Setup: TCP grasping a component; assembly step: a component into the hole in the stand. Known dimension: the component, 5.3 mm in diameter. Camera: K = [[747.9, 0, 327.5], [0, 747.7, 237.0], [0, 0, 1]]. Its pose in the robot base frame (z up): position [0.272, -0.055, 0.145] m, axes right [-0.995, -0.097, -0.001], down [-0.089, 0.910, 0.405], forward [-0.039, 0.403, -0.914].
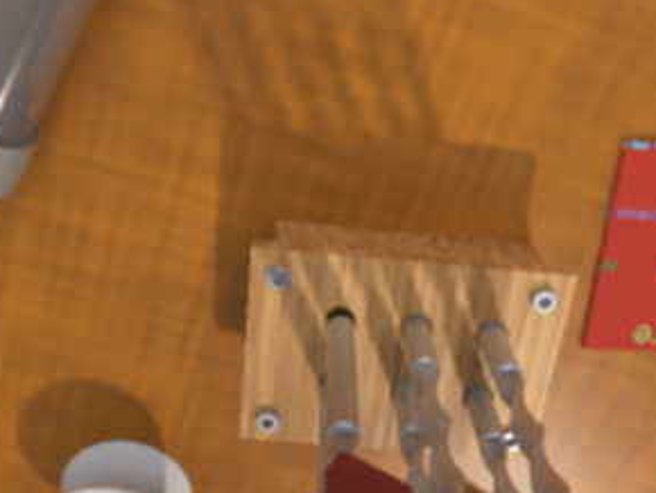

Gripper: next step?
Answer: It's lined up and straight, so guide it straight in.

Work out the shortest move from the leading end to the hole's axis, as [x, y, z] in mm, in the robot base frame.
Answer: [0.0, 0.0, 0.0]

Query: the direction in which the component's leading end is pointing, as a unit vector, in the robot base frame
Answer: [0.00, 0.01, -1.00]

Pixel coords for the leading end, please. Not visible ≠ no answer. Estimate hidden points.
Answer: (340, 326)

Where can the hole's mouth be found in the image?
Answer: (340, 322)

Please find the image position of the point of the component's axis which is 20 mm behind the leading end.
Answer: (341, 387)

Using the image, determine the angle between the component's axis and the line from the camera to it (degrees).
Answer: 30.3

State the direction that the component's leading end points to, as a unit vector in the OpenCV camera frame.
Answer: [0.00, -0.40, 0.92]

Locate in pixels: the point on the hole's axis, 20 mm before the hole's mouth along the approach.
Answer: (341, 381)

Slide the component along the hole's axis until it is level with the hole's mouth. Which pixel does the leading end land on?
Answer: (340, 322)
